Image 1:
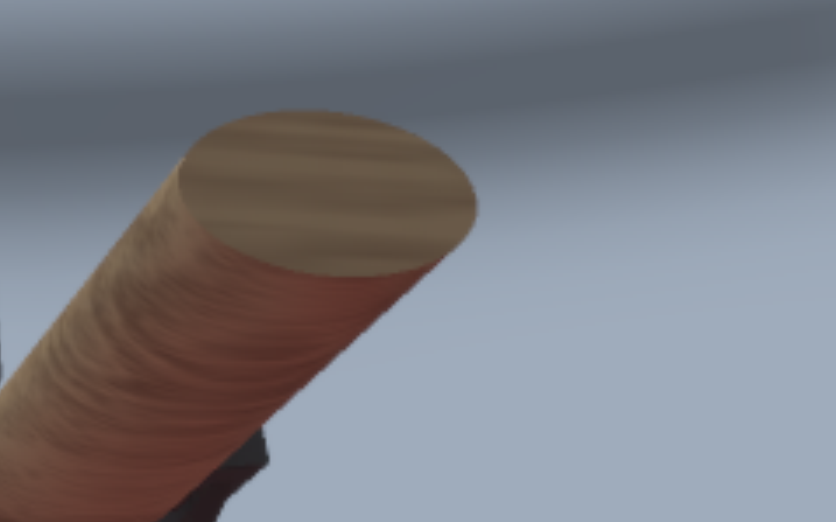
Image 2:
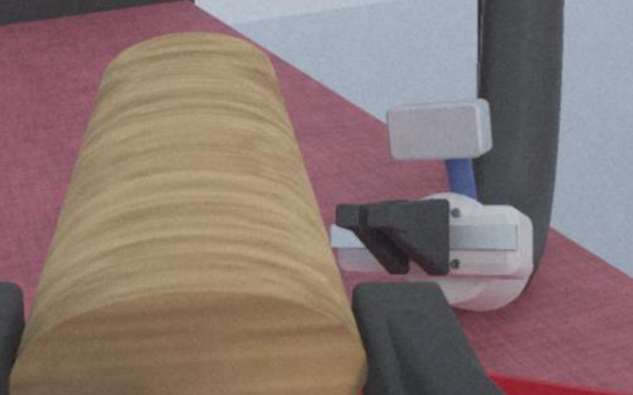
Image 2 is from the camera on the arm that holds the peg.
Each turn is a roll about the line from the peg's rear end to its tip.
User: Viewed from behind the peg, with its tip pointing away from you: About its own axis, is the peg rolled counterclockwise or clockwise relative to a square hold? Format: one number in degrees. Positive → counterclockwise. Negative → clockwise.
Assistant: 5

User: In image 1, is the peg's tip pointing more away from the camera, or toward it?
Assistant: toward

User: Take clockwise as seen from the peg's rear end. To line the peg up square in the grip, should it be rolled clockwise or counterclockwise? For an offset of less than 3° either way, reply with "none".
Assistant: clockwise
